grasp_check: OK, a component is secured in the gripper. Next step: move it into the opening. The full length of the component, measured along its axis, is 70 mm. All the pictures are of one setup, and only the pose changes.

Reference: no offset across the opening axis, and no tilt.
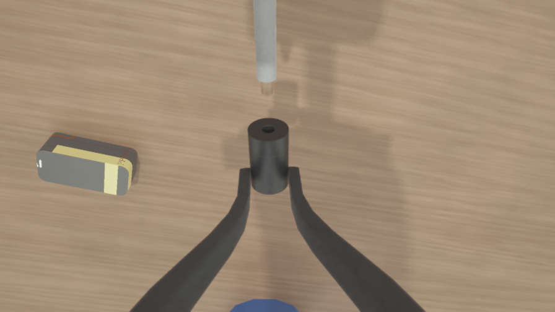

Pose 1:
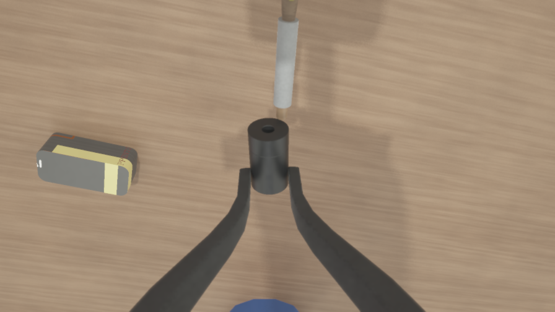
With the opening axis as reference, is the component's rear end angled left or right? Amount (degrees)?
right, 3.7°
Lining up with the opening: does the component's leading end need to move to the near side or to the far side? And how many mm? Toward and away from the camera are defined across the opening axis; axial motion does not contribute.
near side, 5.9 mm

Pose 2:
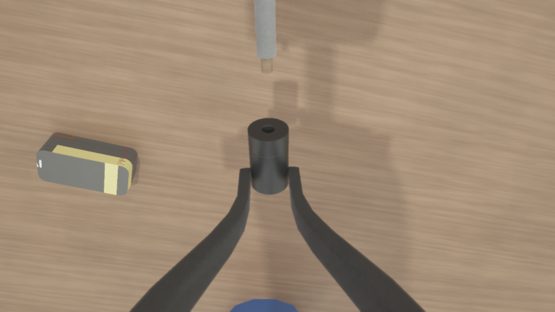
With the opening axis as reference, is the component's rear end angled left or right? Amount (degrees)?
left, 0.3°
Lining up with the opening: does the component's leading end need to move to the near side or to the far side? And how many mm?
near side, 6.8 mm

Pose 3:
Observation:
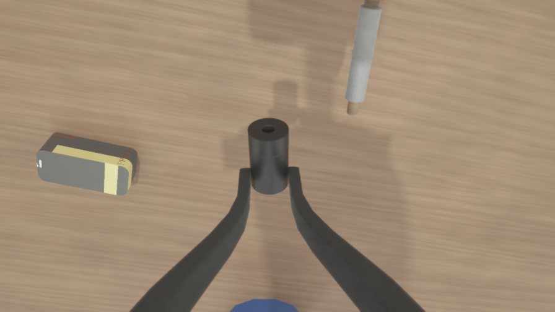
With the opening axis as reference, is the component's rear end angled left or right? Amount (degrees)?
right, 3.2°
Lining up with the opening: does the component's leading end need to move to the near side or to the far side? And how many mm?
near side, 4.3 mm

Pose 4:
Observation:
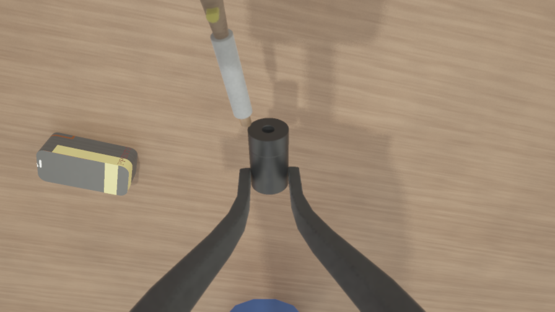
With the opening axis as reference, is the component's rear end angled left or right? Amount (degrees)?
left, 7.8°
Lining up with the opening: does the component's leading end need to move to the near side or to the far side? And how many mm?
far side, 1.0 mm

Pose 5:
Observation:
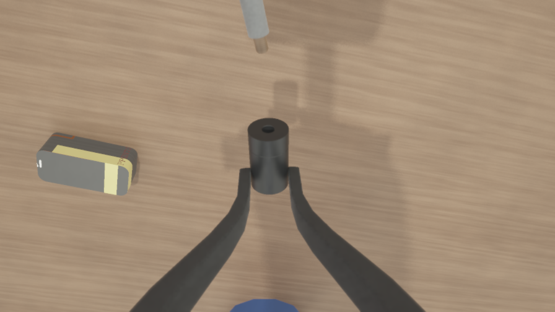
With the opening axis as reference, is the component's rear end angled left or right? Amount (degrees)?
left, 9.9°
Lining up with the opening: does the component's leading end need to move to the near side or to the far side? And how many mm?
near side, 0.5 mm

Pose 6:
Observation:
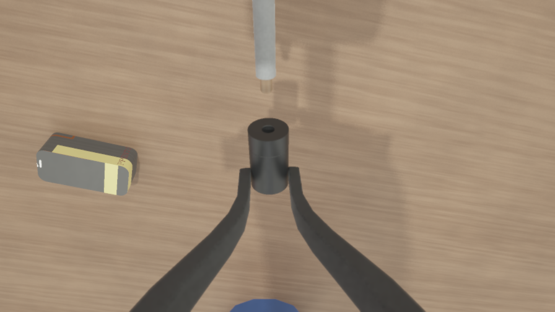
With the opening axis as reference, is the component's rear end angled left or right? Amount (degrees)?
left, 0.1°
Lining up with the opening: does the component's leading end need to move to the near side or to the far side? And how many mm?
far side, 0.1 mm

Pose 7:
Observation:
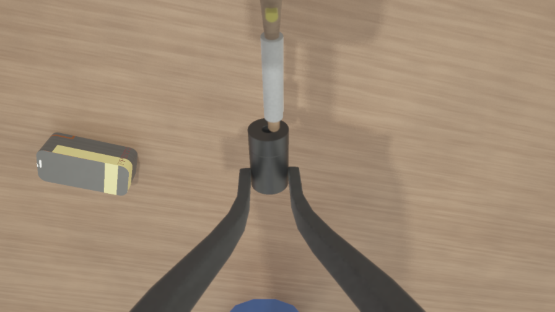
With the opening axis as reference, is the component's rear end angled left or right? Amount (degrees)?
left, 0.3°
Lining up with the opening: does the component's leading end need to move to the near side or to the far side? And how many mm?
far side, 2.0 mm
